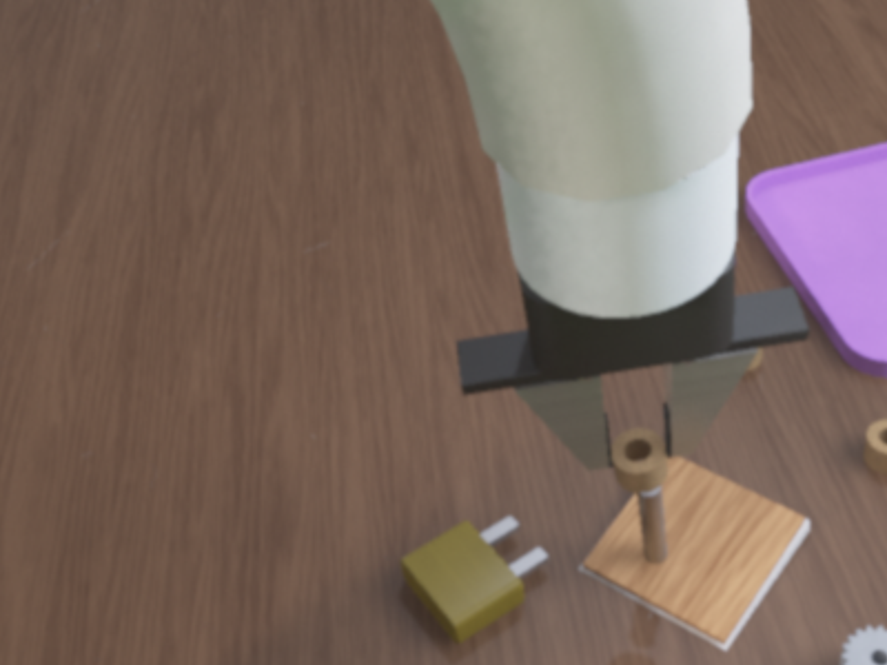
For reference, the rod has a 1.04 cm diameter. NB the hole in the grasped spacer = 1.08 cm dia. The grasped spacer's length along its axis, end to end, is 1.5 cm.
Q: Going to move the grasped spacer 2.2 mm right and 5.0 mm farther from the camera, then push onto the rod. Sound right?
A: No. Tilt the grasped spacer's tail end 2.0° right, pivoting on its leading end. Then make that move, and slide it straight on.
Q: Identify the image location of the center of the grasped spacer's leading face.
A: [641, 471]
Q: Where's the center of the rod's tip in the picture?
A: [648, 485]
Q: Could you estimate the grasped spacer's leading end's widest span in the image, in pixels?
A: 53 px
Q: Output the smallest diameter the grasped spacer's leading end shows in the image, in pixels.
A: 44 px
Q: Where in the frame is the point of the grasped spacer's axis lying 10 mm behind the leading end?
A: [639, 457]
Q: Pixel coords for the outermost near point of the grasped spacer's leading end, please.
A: [643, 493]
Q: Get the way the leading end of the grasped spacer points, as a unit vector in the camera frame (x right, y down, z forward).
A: [0.15, 0.61, 0.78]
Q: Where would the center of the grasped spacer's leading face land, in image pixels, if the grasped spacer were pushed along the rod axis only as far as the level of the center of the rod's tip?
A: [644, 495]
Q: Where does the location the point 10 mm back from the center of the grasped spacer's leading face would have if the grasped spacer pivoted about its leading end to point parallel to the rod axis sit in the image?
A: [639, 456]
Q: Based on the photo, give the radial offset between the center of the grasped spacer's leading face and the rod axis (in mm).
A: 5.5 mm
